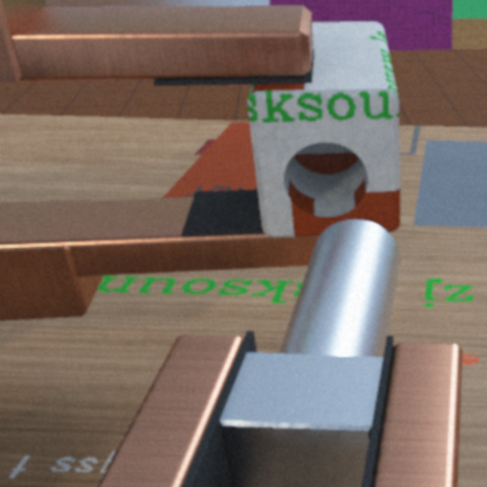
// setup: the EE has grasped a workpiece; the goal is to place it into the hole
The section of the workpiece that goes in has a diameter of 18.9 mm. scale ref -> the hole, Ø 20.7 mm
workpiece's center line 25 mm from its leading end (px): (339, 327)
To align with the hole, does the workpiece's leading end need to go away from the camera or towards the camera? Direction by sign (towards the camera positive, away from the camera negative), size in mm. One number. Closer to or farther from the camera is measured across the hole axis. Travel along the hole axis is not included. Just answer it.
4
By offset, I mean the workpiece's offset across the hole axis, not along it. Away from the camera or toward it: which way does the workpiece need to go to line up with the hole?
toward
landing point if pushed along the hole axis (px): (353, 192)
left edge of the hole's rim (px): (283, 181)
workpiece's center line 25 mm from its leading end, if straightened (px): (361, 325)
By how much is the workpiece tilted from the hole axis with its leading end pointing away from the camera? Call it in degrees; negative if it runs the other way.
-1
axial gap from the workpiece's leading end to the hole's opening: 31 mm
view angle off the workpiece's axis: 34°
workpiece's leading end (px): (357, 256)
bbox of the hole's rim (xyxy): [283, 142, 367, 216]
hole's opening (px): (326, 180)
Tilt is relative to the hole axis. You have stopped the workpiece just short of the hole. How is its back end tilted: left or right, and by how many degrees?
Left, 10°
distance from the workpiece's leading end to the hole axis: 8 mm
